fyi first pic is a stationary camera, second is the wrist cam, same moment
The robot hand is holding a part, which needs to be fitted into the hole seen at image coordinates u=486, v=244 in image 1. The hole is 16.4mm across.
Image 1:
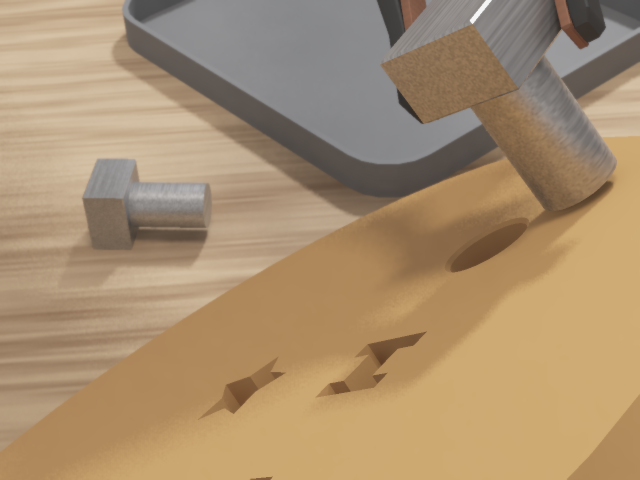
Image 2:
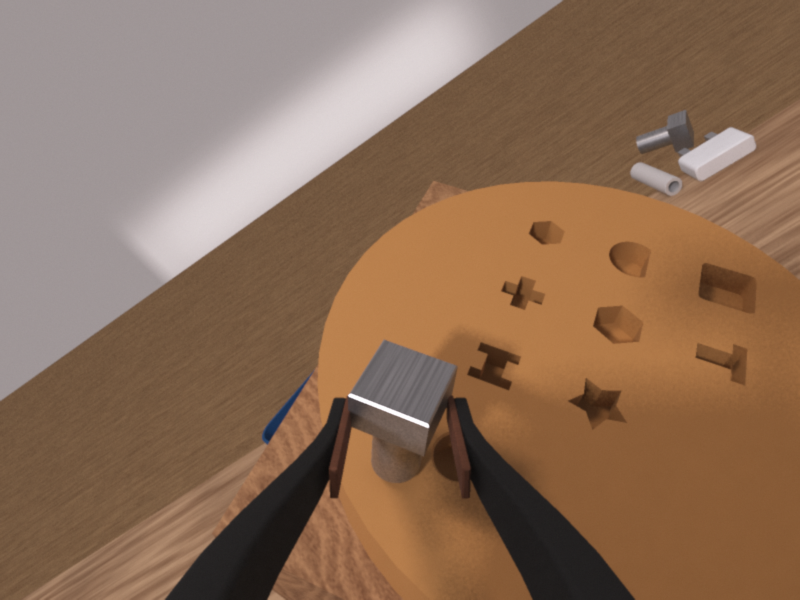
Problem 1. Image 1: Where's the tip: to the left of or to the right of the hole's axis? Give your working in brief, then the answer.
Tip at [578, 182], hole at [486, 244]
Gap along the axis ≈ 2.5 mm
Pushed straight in, it lands at [585, 193]
Its miss has a component of 111.1 px to the right
Scale that way ≈ 5.56 px/mm
Offset = 111.1 / 5.56 = 20.0 mm
Answer: Right

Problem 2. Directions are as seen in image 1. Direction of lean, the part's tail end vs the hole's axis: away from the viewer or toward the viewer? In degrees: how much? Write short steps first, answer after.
If it were straight, the part would be seen about 74° from end-on
It's seen about 67° from end-on
Its tail end leans 74 - 67 = 7° toward the viewer, so its tip points away from the viewer
Answer: Toward, 7°

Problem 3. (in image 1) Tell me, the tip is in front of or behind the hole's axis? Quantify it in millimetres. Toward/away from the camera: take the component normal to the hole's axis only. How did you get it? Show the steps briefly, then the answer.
Image 1: tip at [578, 182], hole at [486, 244]
Image 2: tip at [395, 460], hole at [458, 456]
Let g be the gap along the axis, d the offset away from image 1's camera, and s the offset to the right in image 1
s ≈ 20.0 mm
In image 1 it looks 1.1 mm out along the axis: 0.96 g + 0.27 d - 0.01 s = 1.1
In image 2 it looks -6.6 mm out along the axis: 0.42 g - 0.73 d - 0.53 s = -6.6
Solving: g = 2.5 mm, d = -4.0 mm
Answer: In front, 4.0 mm

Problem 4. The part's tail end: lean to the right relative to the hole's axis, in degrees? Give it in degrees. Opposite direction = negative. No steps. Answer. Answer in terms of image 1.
-5
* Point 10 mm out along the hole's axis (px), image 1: [459, 199]
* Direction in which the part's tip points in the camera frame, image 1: [0.60, 0.74, 0.31]
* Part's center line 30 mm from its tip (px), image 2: [402, 401]
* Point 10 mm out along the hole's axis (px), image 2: [462, 442]
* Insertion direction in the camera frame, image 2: [-0.02, 0.63, 0.77]
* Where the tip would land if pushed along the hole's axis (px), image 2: [395, 463]
